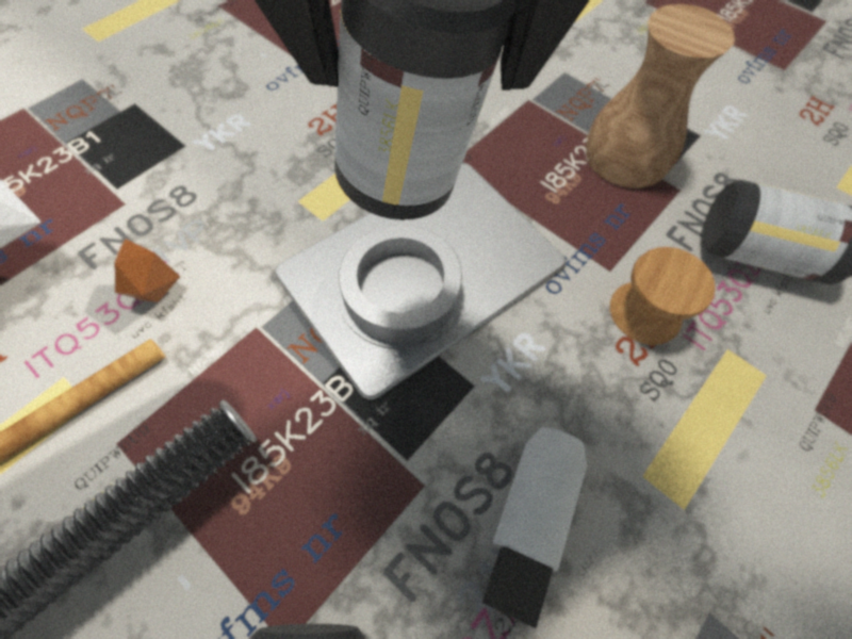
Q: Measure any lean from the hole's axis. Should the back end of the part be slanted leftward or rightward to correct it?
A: It should be slanted leftward.
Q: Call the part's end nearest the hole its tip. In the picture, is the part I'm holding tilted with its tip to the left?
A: Yes
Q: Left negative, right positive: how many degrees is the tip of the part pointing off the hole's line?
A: -10°
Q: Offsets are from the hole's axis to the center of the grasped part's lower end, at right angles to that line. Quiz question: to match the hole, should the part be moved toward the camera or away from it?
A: Away from it
